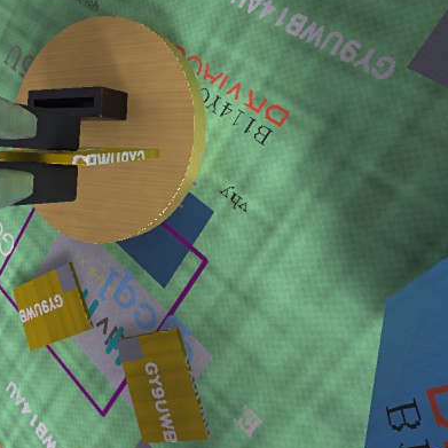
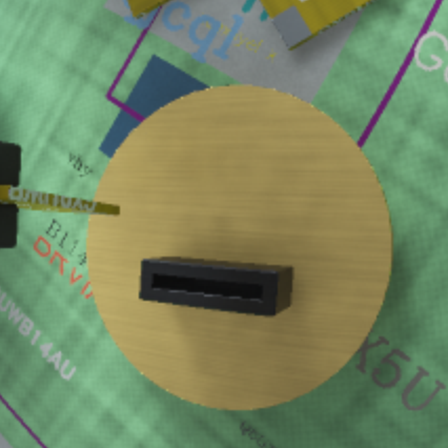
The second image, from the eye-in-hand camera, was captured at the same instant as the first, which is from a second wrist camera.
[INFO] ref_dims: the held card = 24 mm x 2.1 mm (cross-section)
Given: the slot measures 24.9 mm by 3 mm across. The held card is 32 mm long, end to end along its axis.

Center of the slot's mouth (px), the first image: (62, 102)
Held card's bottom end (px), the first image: (119, 151)
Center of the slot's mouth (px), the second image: (204, 287)
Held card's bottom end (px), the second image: (75, 208)
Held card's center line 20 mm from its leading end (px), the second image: (10, 198)
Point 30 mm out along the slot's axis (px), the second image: (132, 304)
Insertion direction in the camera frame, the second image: [0.55, 0.09, 0.83]
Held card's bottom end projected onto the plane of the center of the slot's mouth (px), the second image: (95, 209)
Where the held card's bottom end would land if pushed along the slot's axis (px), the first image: (135, 152)

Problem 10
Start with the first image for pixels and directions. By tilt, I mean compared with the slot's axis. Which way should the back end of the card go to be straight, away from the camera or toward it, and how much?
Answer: Away from the camera, 3 degrees.

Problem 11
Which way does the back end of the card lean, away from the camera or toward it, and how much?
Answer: Toward the camera, 3 degrees.

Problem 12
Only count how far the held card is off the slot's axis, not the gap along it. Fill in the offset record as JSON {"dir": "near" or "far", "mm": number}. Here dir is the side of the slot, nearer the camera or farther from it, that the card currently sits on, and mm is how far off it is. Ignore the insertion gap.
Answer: {"dir": "near", "mm": 29.5}

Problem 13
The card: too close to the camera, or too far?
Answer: Too close

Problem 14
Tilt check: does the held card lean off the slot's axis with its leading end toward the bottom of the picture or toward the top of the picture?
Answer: Up

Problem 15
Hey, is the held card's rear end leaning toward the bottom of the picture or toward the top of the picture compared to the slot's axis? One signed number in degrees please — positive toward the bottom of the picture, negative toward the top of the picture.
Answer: 3

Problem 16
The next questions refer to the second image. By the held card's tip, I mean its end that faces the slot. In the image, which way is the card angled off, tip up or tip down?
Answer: Tip down

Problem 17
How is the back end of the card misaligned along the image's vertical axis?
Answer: Tilted up
